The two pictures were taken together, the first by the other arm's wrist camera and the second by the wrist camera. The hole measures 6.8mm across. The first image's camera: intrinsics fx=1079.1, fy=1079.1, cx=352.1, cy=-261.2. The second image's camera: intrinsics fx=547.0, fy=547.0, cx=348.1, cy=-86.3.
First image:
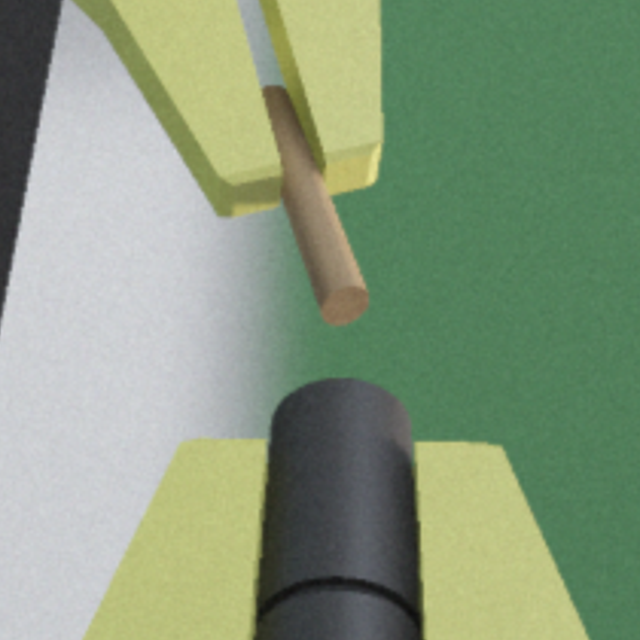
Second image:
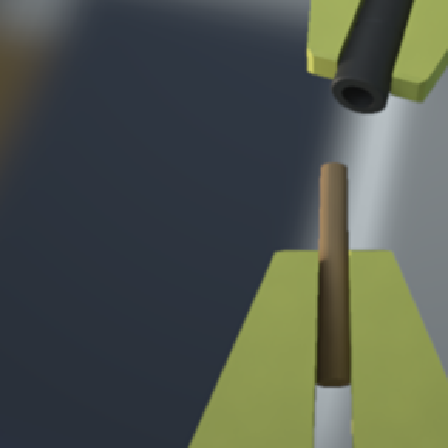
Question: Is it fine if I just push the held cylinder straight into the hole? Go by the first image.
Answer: No. Swing the held cylinder's tail end 18° right, pivoting on its tip. Shift the held cylinder 2.8 mm closer to the camera. Then push it straight in.
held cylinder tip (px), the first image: x=345, y=305
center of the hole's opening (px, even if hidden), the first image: x=341, y=423
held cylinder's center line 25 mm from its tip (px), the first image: x=280, y=129
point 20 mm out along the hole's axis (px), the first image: x=344, y=230
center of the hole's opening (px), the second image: x=357, y=97
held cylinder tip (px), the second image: x=334, y=169
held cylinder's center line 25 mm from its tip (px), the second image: x=333, y=338
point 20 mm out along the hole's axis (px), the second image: x=323, y=195
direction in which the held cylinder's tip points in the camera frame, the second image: [-0.02, -0.61, 0.79]
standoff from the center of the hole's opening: 13.7 mm
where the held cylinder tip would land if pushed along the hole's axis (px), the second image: x=356, y=105
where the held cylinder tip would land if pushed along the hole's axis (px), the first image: x=343, y=447
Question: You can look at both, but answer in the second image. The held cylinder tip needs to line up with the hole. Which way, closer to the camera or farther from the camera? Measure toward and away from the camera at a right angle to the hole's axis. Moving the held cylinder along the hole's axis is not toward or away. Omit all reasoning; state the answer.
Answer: closer
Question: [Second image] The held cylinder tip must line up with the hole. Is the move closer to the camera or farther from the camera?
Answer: closer
